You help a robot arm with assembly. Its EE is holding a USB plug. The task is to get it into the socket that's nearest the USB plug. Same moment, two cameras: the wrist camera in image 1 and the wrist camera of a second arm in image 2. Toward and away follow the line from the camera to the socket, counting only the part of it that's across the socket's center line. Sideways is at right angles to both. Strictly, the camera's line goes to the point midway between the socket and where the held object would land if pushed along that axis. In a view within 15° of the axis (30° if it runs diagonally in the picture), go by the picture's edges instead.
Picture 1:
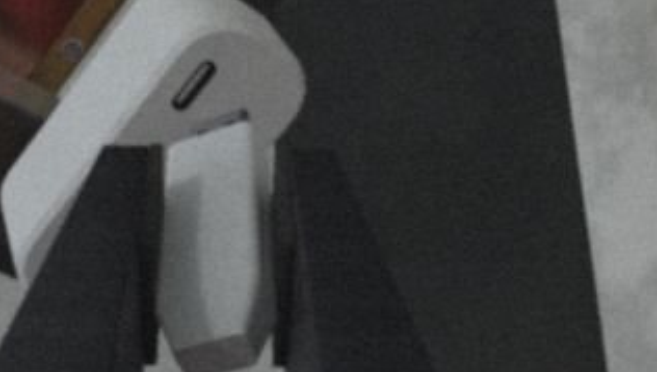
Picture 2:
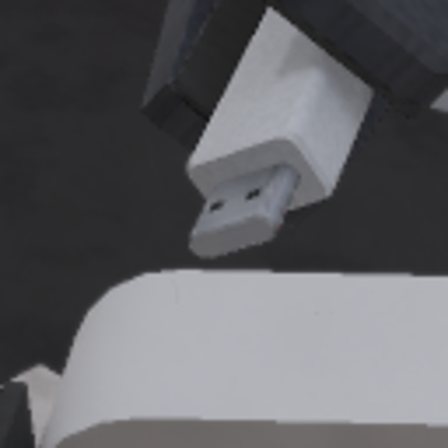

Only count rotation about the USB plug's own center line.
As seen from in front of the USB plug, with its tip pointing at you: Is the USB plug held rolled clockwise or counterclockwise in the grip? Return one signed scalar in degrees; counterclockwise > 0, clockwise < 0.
-22
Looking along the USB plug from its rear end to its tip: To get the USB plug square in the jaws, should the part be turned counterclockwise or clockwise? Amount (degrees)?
22° clockwise
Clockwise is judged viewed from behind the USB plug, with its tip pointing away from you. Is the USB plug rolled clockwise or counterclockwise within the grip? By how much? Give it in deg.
22° counterclockwise
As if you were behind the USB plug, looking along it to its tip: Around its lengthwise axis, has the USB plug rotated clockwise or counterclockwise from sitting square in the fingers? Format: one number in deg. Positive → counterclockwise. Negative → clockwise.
22
